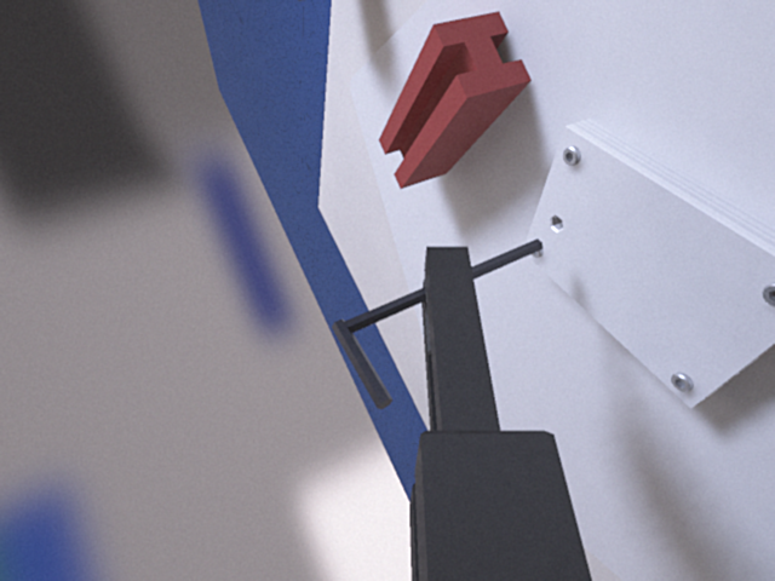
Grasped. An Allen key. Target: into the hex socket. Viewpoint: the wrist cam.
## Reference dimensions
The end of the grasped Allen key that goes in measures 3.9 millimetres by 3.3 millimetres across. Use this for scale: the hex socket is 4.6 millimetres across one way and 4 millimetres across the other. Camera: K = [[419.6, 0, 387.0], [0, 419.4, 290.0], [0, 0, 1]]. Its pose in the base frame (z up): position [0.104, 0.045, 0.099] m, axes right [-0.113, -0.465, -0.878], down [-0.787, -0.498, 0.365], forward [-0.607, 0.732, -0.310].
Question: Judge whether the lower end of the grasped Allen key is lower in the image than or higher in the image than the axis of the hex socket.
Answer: lower
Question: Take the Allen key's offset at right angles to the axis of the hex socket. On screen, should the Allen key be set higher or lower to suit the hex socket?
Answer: higher
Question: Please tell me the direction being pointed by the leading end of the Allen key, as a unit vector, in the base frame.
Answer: [0.00, 0.00, -1.00]
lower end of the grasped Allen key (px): (539, 244)
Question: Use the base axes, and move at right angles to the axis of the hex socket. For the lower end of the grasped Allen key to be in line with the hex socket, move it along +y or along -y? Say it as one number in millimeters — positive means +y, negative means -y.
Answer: 4
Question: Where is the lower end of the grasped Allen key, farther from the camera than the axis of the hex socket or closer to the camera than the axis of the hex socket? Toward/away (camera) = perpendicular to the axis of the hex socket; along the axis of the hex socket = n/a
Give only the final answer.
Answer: closer
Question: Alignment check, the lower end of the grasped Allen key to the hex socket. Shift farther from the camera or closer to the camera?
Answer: farther
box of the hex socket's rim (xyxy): [551, 216, 561, 230]
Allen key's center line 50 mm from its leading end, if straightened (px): (384, 311)
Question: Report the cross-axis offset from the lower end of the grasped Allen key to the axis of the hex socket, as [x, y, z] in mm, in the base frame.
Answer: [1.5, 3.7, 0.0]
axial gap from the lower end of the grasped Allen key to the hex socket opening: 10 mm
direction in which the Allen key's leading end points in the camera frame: [0.88, -0.37, 0.31]
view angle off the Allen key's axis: 51 degrees
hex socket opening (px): (556, 223)
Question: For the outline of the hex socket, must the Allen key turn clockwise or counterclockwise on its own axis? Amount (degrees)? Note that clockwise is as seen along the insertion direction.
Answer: Unclear from this view: probably between 27 degrees clockwise and 4 degrees counterclockwise. I'd look again from closer, or from another side.
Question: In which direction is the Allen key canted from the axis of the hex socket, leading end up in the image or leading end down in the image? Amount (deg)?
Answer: 0 degrees
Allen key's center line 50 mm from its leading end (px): (384, 311)
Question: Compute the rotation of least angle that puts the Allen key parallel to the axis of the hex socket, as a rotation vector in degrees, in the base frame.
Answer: [0, 0, 0]
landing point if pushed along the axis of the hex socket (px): (565, 233)
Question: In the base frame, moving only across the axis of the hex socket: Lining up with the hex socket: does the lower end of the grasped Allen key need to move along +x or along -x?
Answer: +x
